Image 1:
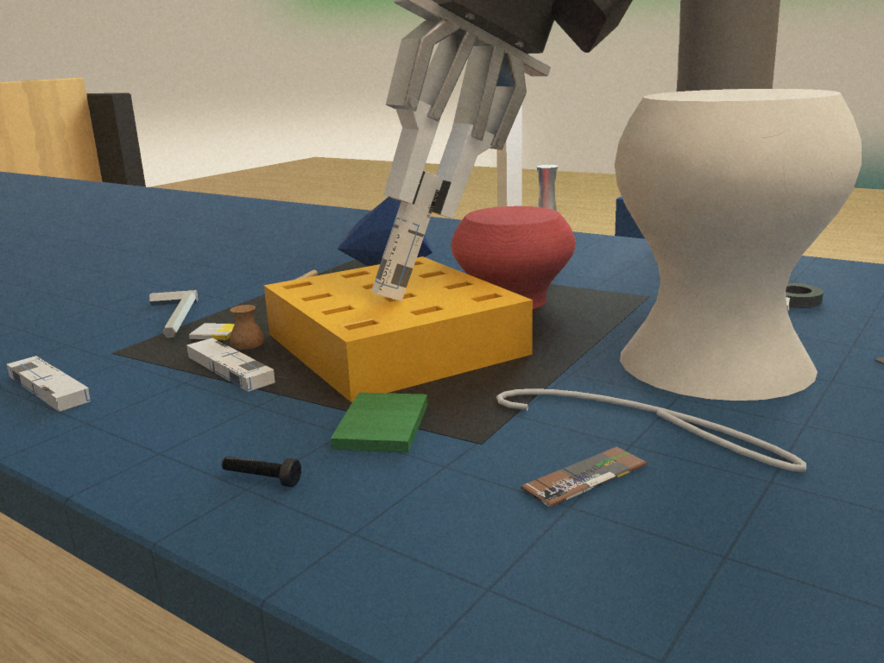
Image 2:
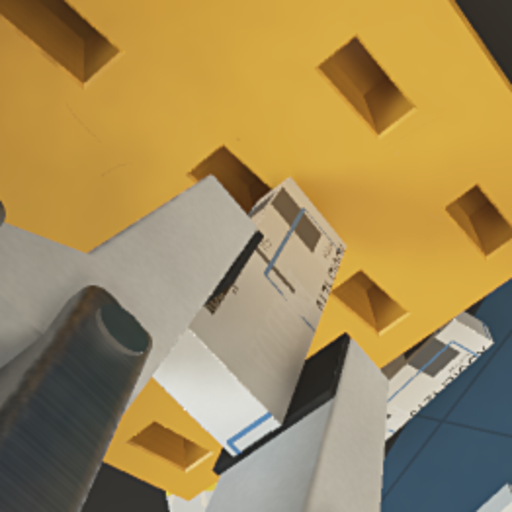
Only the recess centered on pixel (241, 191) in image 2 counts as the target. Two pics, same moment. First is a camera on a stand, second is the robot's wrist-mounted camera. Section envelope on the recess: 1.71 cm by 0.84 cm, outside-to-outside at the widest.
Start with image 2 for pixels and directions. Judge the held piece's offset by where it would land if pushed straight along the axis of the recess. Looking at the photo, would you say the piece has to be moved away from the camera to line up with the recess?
No
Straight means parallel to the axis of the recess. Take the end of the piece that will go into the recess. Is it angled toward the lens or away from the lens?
Away from the lens
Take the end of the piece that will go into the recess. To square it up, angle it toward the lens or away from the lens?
Toward the lens
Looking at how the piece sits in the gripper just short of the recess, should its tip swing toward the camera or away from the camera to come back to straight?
Its tip should swing 21° toward the camera.
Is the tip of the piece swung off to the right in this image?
Yes.
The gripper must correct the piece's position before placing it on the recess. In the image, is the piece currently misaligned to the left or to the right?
To the right
